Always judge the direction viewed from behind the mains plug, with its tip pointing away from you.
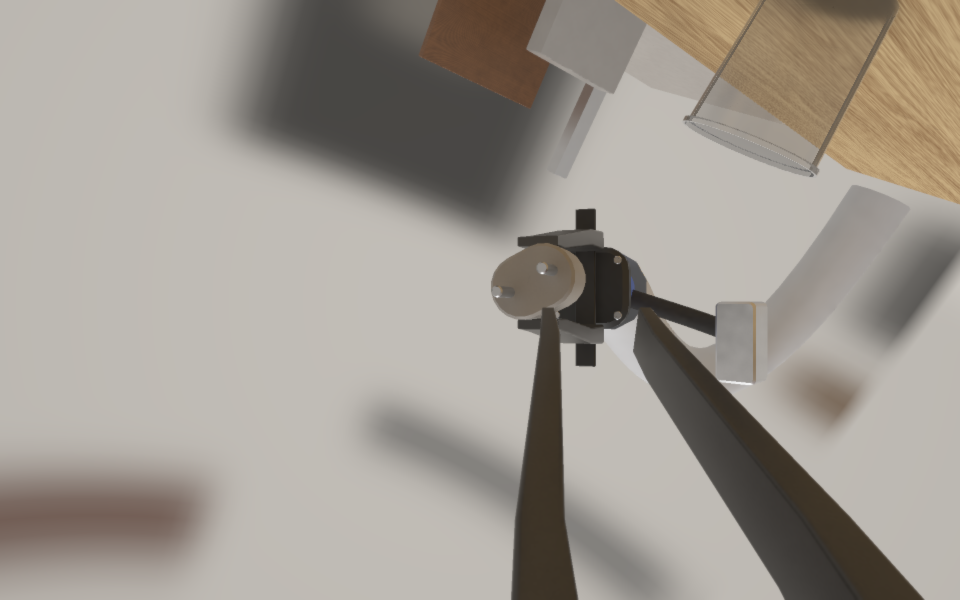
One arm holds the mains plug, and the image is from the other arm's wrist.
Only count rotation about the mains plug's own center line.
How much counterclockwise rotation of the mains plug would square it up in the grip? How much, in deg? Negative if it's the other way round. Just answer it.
26
